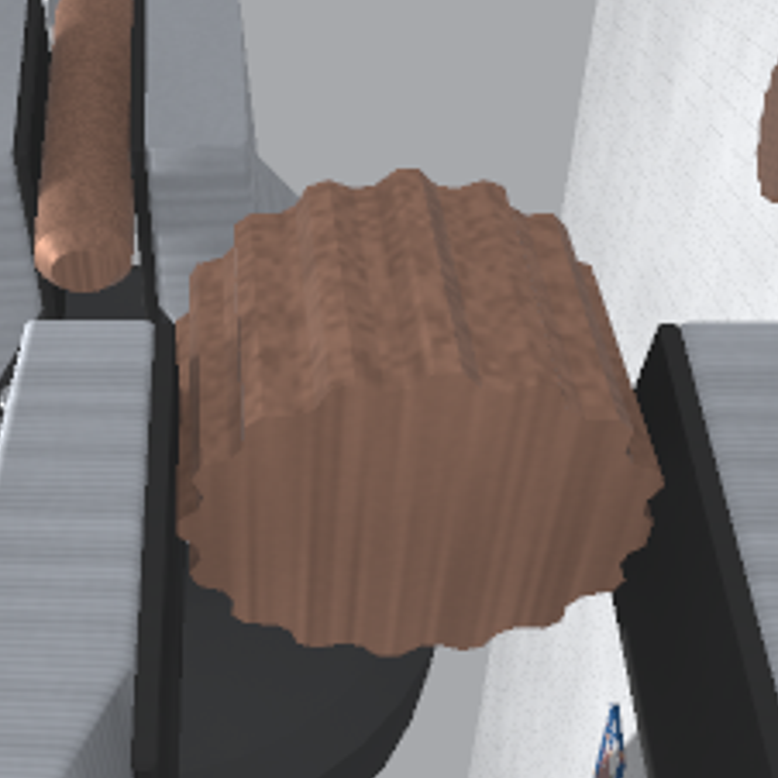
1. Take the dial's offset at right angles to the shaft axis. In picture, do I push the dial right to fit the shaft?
No
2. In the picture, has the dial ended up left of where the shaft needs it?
No
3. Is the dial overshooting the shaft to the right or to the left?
right
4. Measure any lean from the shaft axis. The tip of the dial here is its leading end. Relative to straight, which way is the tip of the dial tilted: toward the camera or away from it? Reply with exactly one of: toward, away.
away
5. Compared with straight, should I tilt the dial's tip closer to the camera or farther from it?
Closer to the camera.
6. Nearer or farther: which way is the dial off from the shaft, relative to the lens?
Nearer
